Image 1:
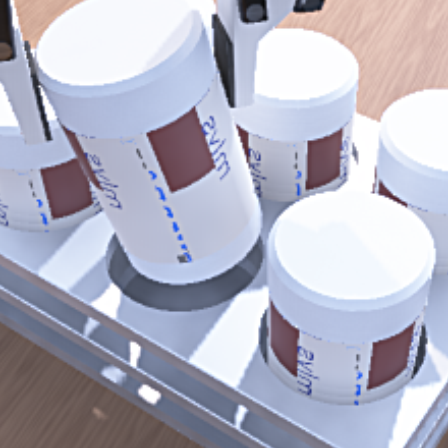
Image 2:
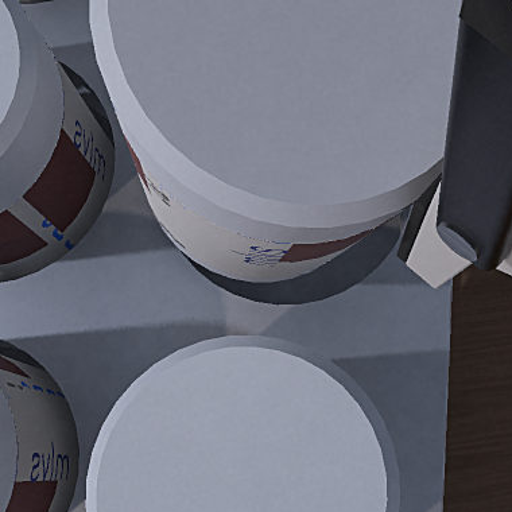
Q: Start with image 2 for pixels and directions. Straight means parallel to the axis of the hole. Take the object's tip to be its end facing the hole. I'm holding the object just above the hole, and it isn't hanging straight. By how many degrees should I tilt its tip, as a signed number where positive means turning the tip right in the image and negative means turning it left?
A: 6.8°
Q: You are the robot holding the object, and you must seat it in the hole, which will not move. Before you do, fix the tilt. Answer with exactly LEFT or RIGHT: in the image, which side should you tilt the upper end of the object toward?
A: LEFT
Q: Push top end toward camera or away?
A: away
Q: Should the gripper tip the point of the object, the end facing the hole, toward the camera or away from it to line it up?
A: Toward the camera
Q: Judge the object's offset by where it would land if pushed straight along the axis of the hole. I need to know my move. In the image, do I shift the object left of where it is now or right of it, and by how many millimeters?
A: Right of it, 4.6 mm
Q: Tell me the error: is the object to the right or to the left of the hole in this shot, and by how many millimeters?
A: To the left, 4.6 millimeters
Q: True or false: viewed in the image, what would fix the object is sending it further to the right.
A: True
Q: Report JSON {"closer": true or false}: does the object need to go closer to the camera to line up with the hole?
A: {"closer": true}
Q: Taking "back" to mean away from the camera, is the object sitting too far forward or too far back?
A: too far back
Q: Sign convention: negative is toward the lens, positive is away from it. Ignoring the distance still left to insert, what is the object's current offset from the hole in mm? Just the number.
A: 1.7
